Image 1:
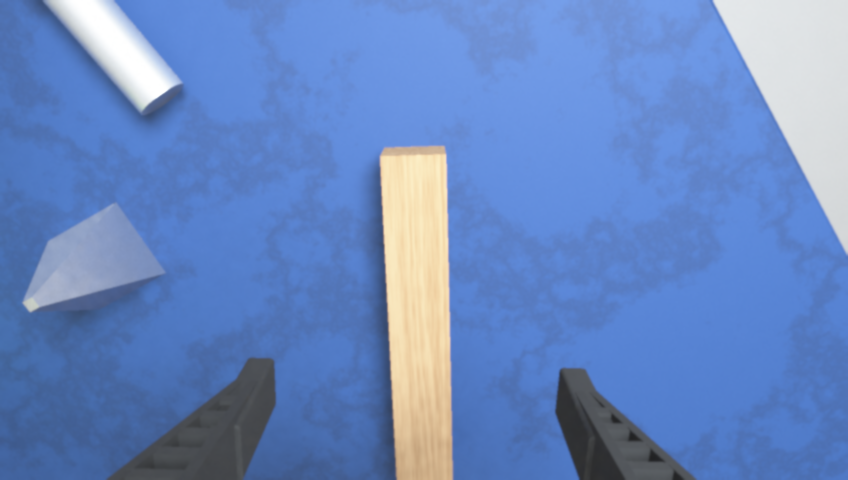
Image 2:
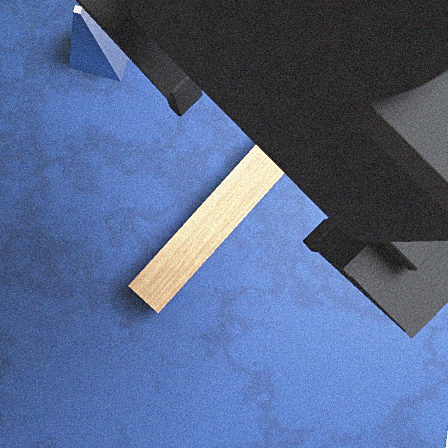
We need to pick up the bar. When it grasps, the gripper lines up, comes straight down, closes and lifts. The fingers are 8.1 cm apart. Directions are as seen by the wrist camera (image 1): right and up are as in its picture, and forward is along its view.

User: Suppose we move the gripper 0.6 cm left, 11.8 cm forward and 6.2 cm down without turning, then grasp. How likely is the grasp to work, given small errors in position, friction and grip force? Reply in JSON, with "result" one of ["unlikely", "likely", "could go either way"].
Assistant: {"result": "likely"}

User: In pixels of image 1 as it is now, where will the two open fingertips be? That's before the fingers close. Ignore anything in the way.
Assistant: [322, 452] and [490, 457]

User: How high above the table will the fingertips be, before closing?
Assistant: 0.8 cm

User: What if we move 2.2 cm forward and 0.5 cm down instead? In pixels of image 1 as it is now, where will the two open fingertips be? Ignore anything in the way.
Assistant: [292, 381] and [541, 389]

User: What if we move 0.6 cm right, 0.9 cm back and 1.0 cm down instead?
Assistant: [289, 425] and [586, 434]

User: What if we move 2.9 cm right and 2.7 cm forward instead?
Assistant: [383, 362] and [625, 370]

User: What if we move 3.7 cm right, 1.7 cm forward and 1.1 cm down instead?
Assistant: [405, 402] and [661, 410]
